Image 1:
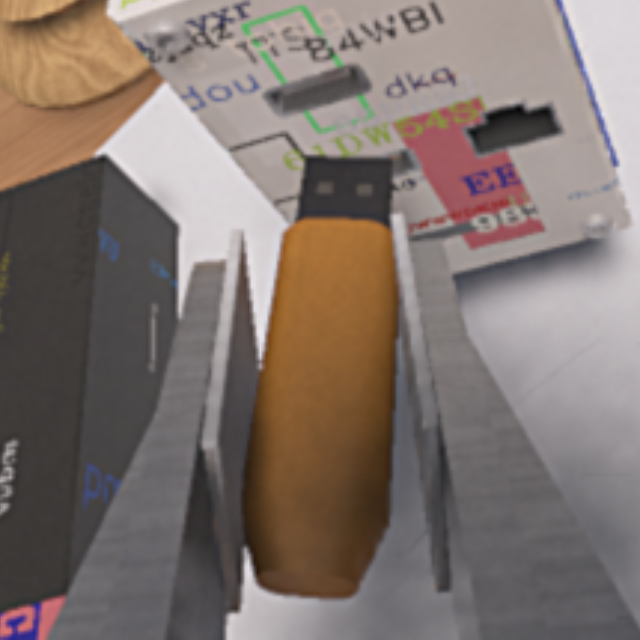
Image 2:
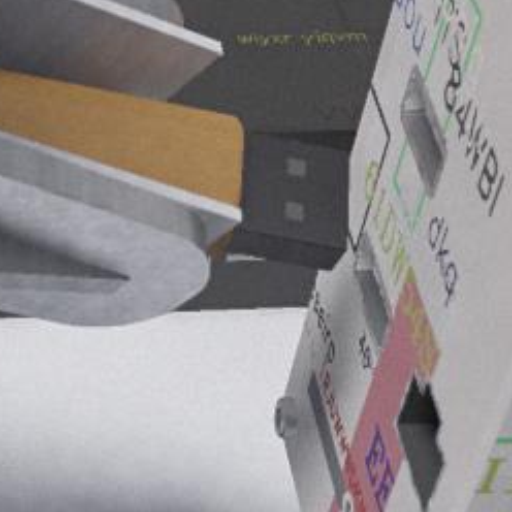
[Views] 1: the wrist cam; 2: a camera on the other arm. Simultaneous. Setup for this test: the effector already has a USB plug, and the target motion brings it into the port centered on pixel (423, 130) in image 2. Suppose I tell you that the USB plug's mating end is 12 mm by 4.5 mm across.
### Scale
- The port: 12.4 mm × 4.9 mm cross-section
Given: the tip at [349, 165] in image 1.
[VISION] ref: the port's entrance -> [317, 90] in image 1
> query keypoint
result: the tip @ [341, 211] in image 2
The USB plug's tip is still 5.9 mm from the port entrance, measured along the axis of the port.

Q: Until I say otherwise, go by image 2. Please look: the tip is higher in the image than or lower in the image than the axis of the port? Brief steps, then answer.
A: Tip at [341, 211], port at [423, 130]
Gap along the axis ≈ 5.9 mm
Pushed straight in, it lands at [398, 212]
Its miss has a component of 81.5 px toward the bottom of the picture
Scale that way ≈ 10.18 px/mm
Offset = 81.5 / 10.18 = 8.0 mm
Answer: Lower
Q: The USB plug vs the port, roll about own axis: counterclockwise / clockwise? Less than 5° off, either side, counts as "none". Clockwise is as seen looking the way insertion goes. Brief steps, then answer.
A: Across its tip, its midline runs from [340, 262] to [343, 162]
Matched to the port, that would run from [347, 250] to [336, 175]
So it's rolled about 18° clockwise
Answer: Clockwise
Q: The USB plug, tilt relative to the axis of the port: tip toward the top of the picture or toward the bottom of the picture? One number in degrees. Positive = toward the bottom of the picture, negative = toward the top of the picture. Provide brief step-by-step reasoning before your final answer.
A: Tip at [341, 211]
20 mm back along its center line: [151, 174]
If it were straight, that would be at [146, 211]
The difference has a component of 37.1 px toward the top of the picture
At about 10.04 px/mm, that's 37.1 / 10.04 = 3.7 mm
Its rear end leans asin(3.7 / 20) = 11° that way, so its tip points toward the bottom of the picture
Answer: 11
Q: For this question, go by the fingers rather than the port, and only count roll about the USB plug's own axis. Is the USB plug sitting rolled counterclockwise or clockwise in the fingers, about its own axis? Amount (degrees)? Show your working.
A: Across its tip, its midline runs from [340, 262] to [343, 162]
Square in the fingers, that would run from [340, 262] to [342, 163]
So it's rolled about 0°
Answer: 0°
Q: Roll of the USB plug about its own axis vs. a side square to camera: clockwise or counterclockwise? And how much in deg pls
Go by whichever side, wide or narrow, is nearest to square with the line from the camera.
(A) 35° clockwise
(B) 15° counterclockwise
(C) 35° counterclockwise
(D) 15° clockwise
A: C
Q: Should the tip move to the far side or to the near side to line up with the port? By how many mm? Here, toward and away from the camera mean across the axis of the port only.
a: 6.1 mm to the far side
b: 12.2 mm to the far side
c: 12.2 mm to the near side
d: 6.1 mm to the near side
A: d
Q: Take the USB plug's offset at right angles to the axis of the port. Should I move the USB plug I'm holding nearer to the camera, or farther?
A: I should move it nearer.
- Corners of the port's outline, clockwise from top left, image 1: [268, 93], [353, 67], [366, 88], [283, 113]
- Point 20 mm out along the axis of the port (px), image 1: [325, 224]
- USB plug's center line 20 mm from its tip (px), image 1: [335, 298]
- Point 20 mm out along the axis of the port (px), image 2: [221, 129]
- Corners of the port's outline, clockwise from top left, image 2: [415, 72], [444, 150], [431, 190], [403, 112]
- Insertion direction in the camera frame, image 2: [1.00, 0.00, 0.05]
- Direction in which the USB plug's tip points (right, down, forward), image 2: [0.98, 0.18, 0.09]
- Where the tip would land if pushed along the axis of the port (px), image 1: [346, 130]
